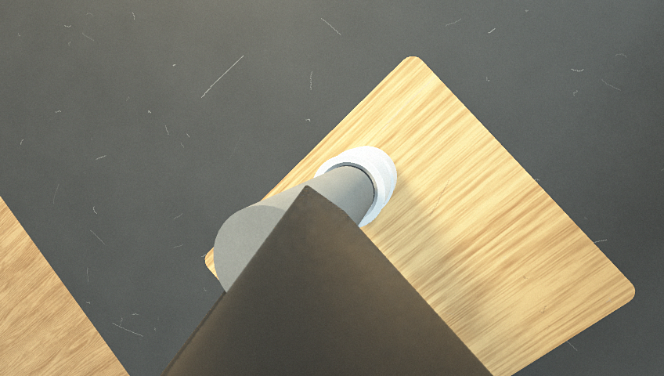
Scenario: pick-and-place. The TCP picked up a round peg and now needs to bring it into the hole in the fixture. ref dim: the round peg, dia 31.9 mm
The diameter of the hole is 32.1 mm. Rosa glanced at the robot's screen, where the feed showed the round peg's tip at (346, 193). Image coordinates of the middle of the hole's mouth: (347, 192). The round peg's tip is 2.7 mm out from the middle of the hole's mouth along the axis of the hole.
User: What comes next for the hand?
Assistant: It's lined up and straight, so push it straight in.
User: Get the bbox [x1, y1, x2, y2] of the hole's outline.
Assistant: [321, 165, 374, 218]
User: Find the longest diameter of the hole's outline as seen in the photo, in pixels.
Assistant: 54 px
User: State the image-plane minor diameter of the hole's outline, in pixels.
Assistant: 52 px
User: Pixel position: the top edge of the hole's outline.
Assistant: (347, 165)
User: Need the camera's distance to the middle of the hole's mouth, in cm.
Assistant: 22.2 cm
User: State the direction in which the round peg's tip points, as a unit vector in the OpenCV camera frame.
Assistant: [0.22, -0.14, 0.96]
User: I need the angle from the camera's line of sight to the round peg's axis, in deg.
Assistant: 14.2 deg
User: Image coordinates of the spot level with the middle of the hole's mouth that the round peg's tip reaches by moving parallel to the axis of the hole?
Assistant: (347, 192)
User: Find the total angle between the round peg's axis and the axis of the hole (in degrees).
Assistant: 0.2 deg
